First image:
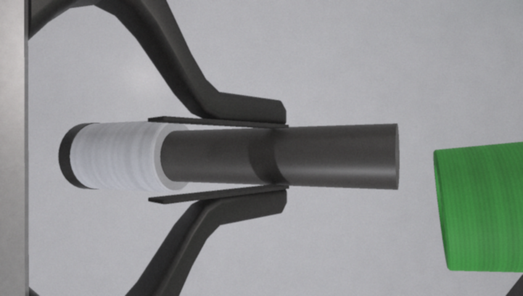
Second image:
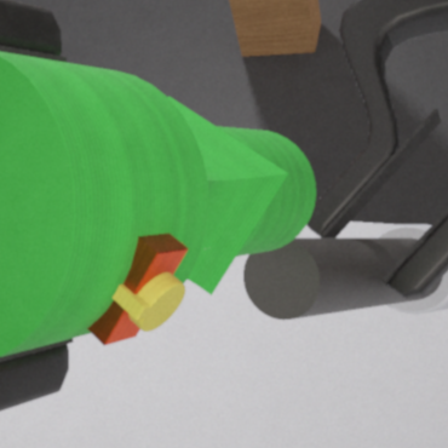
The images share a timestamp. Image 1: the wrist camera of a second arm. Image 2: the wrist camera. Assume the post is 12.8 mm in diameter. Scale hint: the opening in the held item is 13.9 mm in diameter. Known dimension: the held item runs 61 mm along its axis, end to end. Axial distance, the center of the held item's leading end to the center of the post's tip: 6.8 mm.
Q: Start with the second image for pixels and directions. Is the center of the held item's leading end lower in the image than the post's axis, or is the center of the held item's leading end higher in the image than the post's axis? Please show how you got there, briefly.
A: Leading end at (255, 190), post at (279, 278)
Gap along the axis ≈ 6.8 mm
Pushed straight on, it lands at (277, 192)
Its miss has a component of 86.0 px toward the top of the picture
Scale that way ≈ 6.34 px/mm
Offset = 86.0 / 6.34 = 13.6 mm
So: Higher
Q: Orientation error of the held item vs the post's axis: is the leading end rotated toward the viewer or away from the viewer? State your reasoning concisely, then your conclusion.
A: Leading end at (255, 190)
50 mm back along its center line: (32, 200)
If it were straight, that would be at (7, 171)
The difference has a component of 23.4 px toward the viewer
At about 6.36 px/mm, that's 23.4 / 6.36 = 3.7 mm
Its rear end leans asin(3.7 / 50) = 4° that way, so its leading end points away from the viewer
So: Away
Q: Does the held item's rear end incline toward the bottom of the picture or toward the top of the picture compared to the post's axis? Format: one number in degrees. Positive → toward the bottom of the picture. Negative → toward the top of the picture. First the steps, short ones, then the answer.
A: Leading end at (255, 190)
50 mm back along its center line: (32, 200)
If it were straight, that would be at (7, 171)
The difference has a component of 30.9 px toward the bottom of the picture
At about 9.48 px/mm, that's 30.9 / 9.48 = 3.3 mm
Its rear end leans asin(3.3 / 50) = 4° that way, so its leading end points toward the top of the picture
So: 4
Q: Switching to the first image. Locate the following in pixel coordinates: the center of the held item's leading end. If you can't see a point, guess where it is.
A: (440, 208)
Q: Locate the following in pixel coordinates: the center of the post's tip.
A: (397, 156)
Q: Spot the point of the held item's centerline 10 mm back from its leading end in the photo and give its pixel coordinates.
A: (515, 205)
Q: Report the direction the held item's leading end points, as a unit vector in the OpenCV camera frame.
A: [-0.91, 0.11, 0.39]
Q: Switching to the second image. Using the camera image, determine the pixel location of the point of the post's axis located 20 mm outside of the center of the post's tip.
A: (207, 284)
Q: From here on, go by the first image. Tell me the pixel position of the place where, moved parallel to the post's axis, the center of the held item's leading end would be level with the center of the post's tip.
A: (393, 206)
